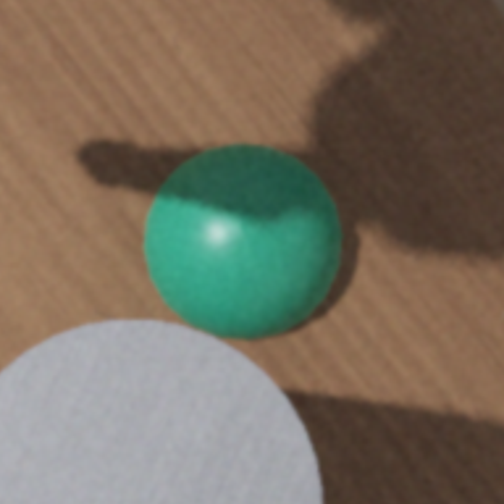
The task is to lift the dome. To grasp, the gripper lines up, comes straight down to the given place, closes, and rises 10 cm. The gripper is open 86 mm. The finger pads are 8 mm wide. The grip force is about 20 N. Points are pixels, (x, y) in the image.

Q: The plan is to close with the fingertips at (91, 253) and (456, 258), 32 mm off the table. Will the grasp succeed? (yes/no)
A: no
